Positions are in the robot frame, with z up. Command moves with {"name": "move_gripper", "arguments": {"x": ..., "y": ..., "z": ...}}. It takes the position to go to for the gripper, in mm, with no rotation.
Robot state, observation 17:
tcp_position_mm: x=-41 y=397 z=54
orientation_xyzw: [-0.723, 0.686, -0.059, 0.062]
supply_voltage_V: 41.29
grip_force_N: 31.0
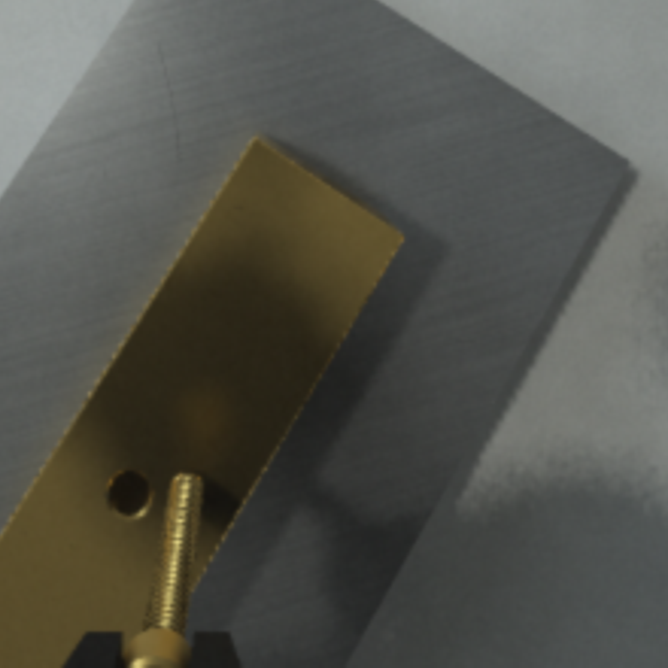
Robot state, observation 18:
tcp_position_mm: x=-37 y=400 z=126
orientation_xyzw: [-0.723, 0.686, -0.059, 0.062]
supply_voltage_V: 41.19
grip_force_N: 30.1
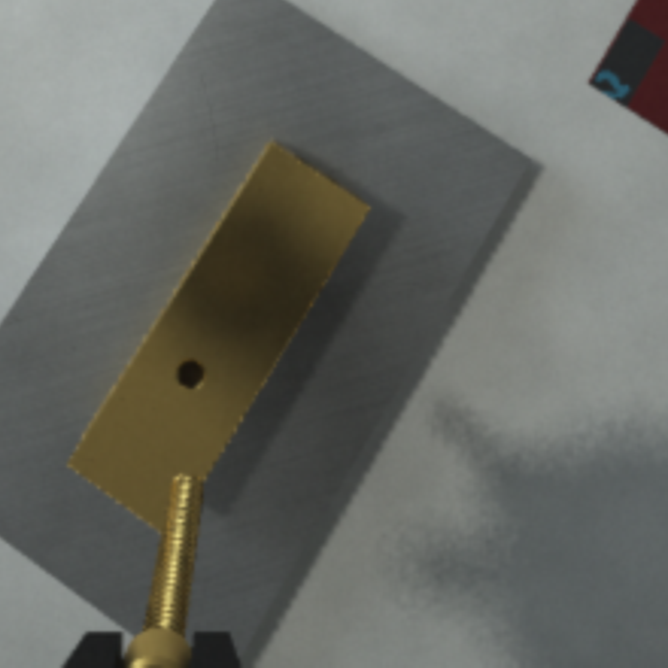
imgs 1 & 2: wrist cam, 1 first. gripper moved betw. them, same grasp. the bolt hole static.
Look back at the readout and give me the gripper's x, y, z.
x=-37 y=400 z=126
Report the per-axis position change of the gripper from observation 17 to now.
x=4 y=3 z=72
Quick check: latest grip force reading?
30.1 N
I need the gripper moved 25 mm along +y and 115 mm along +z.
{"name": "move_gripper", "arguments": {"x": -37, "y": 425, "z": 241}}
